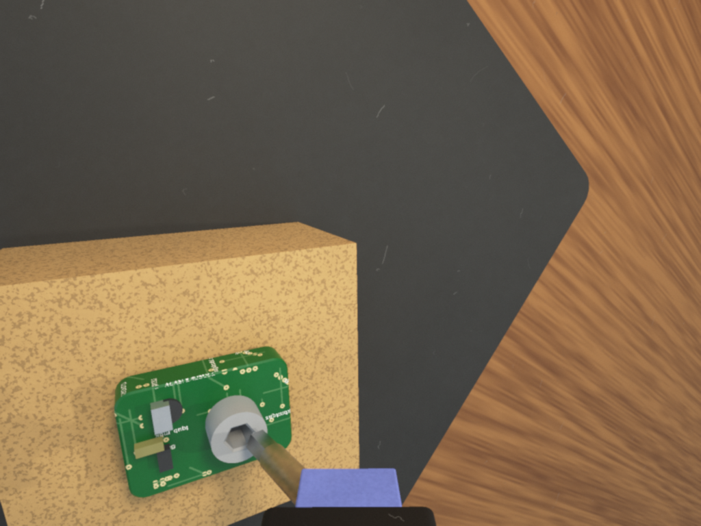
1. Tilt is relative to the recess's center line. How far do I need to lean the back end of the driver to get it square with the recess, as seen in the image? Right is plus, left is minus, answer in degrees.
-10.7°
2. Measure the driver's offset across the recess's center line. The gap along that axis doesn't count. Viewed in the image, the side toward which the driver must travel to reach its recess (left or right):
Left
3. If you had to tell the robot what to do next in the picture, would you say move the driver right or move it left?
I'd say move it left.
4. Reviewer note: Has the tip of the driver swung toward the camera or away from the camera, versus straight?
The tip has swung 2.3° away from the camera.
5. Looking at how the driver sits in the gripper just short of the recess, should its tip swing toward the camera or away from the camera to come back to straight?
Its tip should swing 2.3° toward the camera.
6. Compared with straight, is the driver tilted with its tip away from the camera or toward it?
It's tilted with its tip away from the camera.
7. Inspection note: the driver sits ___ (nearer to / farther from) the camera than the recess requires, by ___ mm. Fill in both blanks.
Farther from, 2.7 mm
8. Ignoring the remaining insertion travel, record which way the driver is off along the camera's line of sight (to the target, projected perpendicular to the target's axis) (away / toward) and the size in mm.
Away, 2.7 mm
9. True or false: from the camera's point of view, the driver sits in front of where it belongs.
False
